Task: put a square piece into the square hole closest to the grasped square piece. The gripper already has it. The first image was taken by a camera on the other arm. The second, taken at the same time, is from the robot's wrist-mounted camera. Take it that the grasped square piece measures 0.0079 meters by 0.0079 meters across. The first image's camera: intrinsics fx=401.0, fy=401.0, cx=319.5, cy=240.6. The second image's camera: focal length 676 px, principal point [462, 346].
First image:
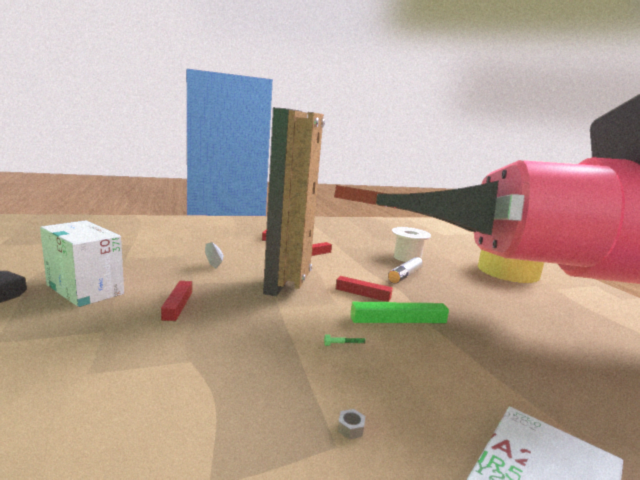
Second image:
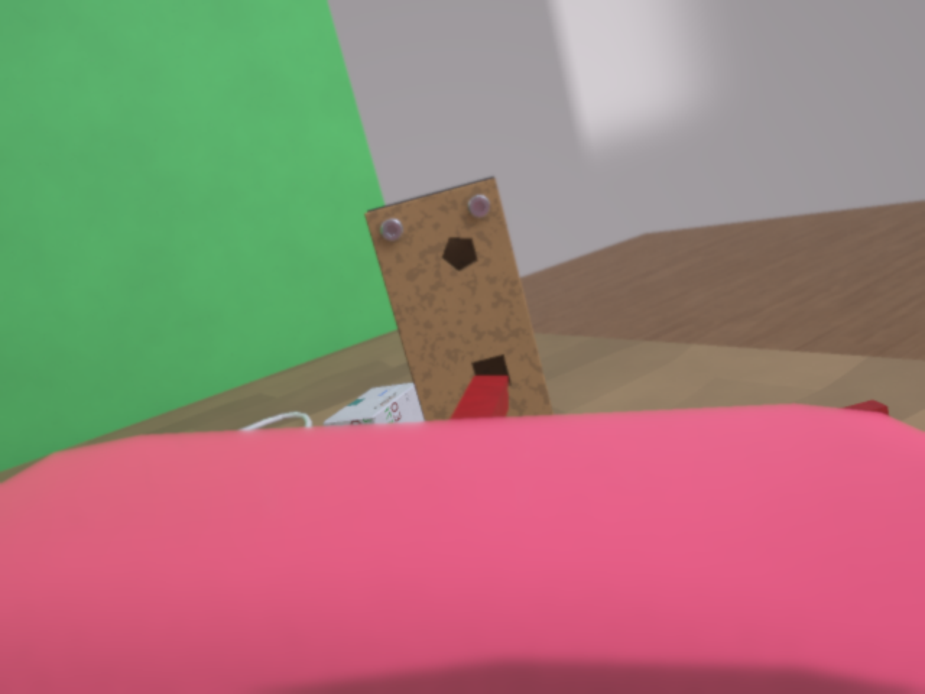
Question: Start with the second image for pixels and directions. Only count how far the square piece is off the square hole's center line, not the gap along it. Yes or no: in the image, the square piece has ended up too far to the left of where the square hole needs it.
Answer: Yes

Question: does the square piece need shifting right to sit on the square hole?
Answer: yes

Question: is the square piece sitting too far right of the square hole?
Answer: no

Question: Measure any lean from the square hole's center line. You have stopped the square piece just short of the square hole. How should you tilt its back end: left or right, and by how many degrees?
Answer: Right, 13°

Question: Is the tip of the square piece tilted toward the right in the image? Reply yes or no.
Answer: yes

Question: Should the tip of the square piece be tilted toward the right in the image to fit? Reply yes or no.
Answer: no

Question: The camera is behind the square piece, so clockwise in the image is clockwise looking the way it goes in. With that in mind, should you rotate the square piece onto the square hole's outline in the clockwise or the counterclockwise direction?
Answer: Rotate it in the counterclockwise direction.

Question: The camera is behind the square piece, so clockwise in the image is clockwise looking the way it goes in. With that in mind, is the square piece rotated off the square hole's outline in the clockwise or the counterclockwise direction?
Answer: It's rotated off in the clockwise direction.

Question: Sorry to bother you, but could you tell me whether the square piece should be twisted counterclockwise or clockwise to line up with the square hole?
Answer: Counterclockwise
